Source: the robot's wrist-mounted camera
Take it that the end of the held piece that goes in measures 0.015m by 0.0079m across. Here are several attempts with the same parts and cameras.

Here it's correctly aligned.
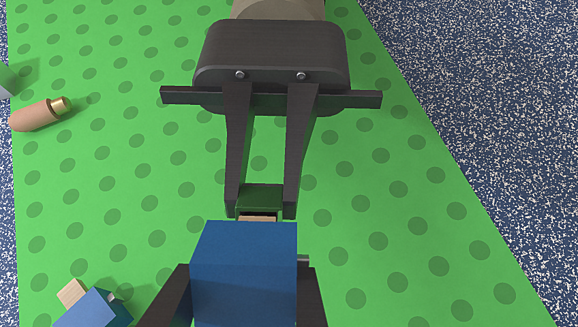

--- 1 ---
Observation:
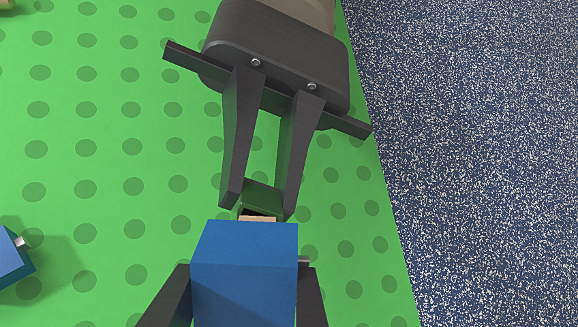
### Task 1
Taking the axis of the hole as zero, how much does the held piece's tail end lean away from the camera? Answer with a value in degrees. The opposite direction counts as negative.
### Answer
-4
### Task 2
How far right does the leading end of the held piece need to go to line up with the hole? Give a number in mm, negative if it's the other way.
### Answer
0.0
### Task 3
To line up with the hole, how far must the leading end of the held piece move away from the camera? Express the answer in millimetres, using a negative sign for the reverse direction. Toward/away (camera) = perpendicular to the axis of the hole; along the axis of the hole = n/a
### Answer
0.1
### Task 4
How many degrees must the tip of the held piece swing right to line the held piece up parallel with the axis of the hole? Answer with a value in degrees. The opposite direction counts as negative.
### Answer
-8
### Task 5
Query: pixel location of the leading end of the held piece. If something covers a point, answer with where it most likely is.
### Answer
(257, 224)

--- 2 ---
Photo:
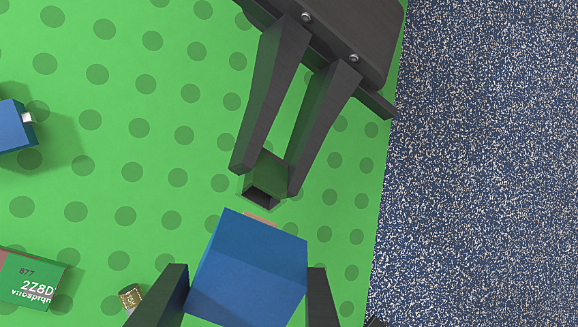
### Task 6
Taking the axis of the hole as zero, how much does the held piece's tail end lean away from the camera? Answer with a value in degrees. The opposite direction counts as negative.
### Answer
-22
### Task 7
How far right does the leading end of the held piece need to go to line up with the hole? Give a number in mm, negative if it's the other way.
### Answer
0.0
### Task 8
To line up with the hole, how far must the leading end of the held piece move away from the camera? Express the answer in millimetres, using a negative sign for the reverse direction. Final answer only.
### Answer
0.0
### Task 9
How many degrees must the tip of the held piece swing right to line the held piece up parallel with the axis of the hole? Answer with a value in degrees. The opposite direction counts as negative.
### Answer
-2
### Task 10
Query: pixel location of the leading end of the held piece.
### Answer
(257, 224)

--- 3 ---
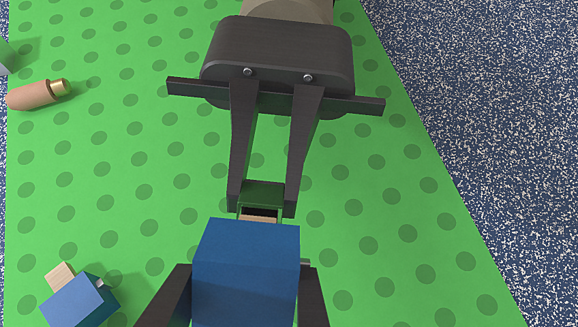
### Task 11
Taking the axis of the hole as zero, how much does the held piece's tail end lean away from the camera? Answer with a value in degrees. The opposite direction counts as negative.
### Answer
0
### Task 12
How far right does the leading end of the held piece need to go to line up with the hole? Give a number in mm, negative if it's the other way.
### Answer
0.1
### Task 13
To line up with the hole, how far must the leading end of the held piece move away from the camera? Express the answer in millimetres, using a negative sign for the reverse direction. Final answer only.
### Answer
0.1
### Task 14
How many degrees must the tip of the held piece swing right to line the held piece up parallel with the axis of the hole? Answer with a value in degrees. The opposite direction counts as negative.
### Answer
0
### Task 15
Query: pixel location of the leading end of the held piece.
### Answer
(257, 224)
